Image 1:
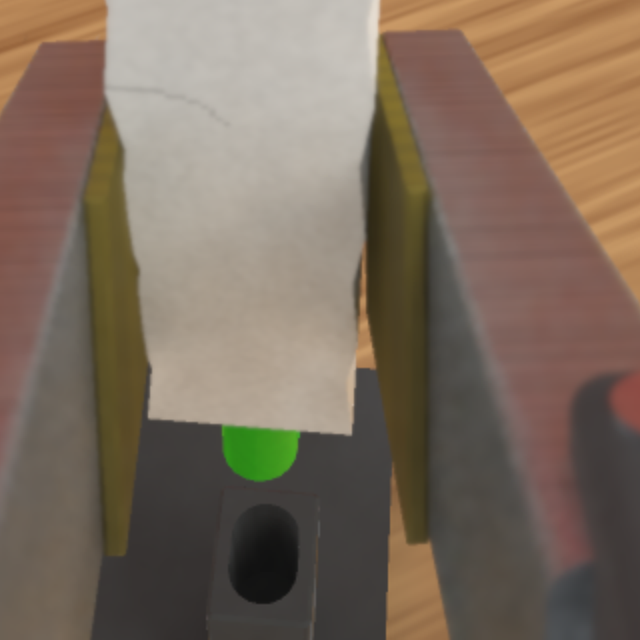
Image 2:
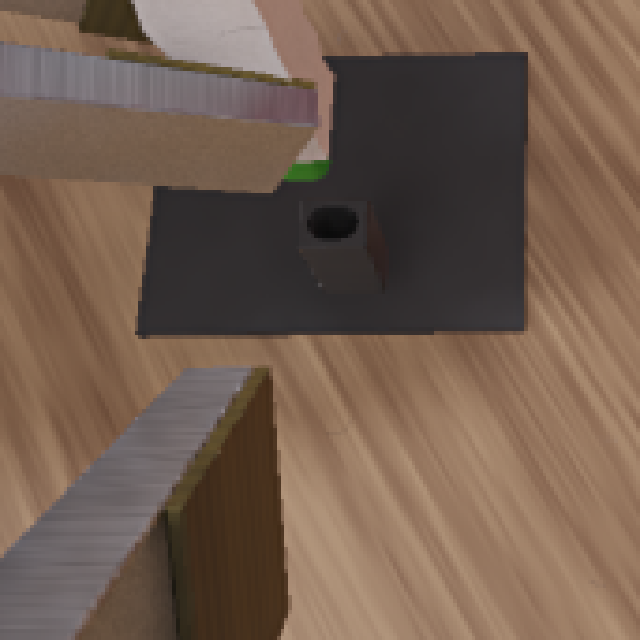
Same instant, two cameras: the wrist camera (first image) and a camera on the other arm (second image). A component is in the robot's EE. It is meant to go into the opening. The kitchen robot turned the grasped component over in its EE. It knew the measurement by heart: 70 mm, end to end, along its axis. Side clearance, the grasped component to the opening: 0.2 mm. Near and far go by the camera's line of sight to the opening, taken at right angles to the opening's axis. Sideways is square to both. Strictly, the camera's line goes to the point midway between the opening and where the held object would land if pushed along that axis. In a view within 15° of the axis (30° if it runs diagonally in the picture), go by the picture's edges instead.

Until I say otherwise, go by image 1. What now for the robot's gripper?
It's lined up and straight, so guide it straight in.

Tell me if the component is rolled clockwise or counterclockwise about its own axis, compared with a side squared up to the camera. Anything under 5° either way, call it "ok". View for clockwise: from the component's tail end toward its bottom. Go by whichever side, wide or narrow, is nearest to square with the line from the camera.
Clockwise

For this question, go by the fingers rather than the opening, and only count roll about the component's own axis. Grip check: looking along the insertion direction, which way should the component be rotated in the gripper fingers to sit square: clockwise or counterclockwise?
Counterclockwise

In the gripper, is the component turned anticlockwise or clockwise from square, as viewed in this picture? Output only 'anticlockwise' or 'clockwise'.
clockwise
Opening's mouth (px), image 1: x=264, y=552
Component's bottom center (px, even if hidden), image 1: x=262, y=430
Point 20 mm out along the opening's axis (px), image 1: x=262, y=451
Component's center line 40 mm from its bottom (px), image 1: x=255, y=126
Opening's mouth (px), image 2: x=332, y=222
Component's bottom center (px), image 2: x=303, y=164
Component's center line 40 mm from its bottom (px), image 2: x=237, y=32
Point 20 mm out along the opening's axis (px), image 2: x=308, y=174
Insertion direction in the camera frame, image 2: [0.04, 0.38, 0.93]
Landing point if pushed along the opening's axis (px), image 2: x=332, y=222
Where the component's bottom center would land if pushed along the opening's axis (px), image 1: x=264, y=552

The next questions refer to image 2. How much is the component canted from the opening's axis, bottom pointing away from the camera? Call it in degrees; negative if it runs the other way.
0

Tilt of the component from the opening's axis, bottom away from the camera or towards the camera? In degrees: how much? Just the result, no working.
0°
